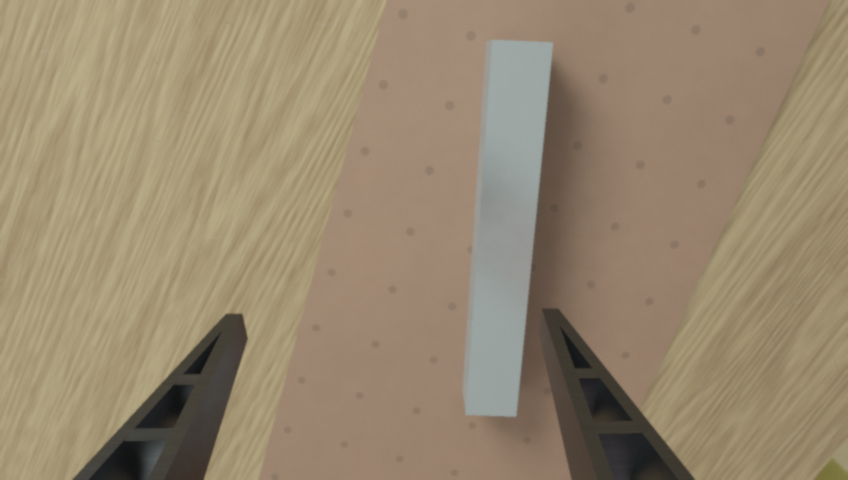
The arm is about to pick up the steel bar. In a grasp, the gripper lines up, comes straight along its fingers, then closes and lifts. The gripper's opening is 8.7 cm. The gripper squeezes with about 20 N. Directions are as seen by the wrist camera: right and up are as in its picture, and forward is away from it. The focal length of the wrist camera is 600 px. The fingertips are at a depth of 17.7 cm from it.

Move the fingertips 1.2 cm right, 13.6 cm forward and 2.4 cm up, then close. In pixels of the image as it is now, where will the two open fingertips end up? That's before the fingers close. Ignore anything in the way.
[346, 243] and [513, 240]

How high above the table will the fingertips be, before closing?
1.3 cm

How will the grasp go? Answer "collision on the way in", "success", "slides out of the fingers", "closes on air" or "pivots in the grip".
collision on the way in
